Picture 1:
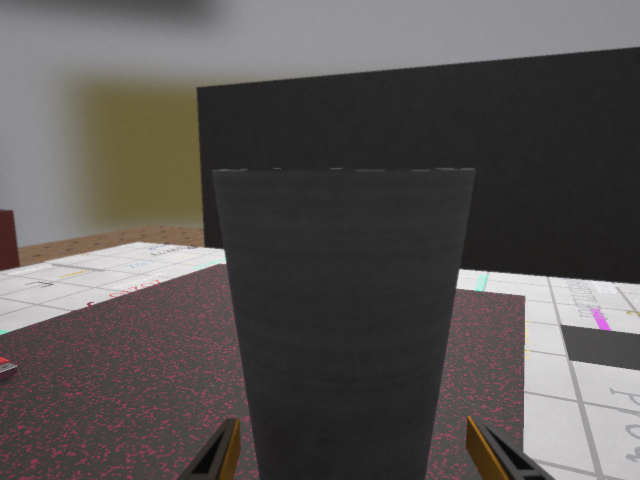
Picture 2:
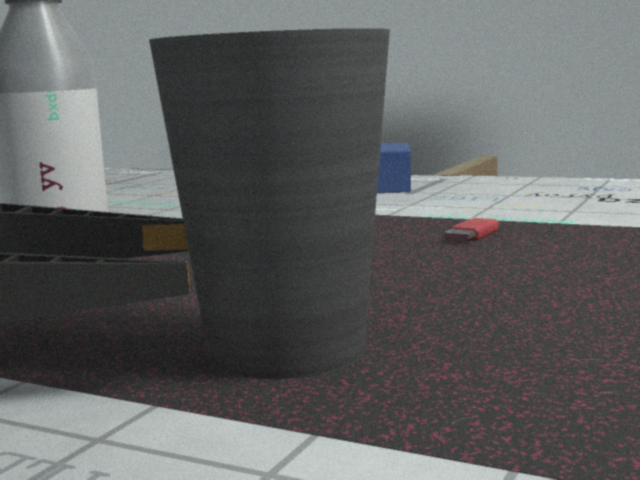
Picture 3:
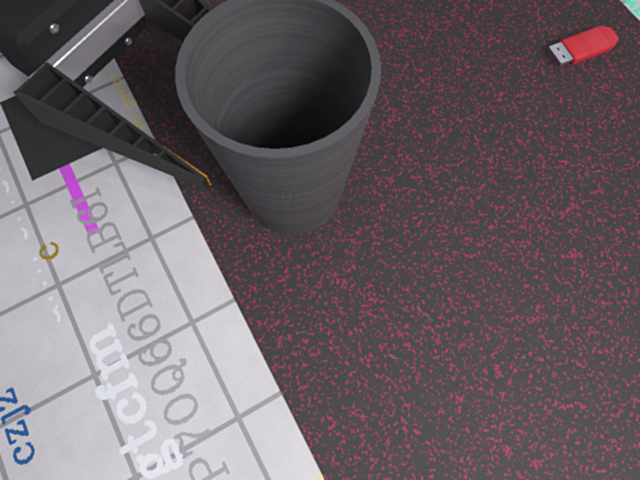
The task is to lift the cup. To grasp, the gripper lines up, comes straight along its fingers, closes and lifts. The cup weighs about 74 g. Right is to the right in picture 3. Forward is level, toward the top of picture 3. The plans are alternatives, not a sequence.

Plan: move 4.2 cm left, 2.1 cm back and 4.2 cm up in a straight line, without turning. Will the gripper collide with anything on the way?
No.

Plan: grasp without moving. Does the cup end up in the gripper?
No.

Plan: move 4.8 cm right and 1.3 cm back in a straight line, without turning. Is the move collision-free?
No.

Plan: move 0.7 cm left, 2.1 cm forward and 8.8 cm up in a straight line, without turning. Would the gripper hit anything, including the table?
No.
